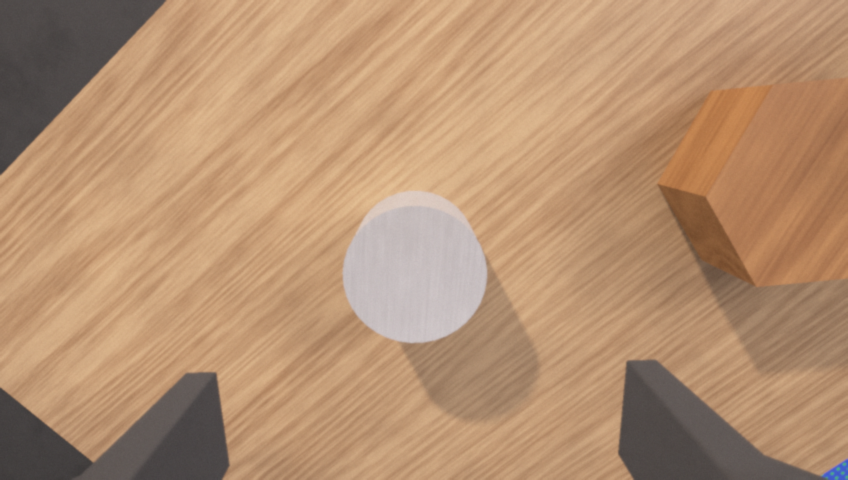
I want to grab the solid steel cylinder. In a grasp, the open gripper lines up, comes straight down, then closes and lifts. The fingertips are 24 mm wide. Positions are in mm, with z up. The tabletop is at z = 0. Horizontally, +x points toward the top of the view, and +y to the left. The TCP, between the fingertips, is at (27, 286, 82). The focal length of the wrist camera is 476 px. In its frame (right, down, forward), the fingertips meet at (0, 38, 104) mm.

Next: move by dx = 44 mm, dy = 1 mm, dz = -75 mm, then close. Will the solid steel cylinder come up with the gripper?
No.

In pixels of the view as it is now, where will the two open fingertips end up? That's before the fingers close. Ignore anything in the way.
(291, 178) and (541, 172)
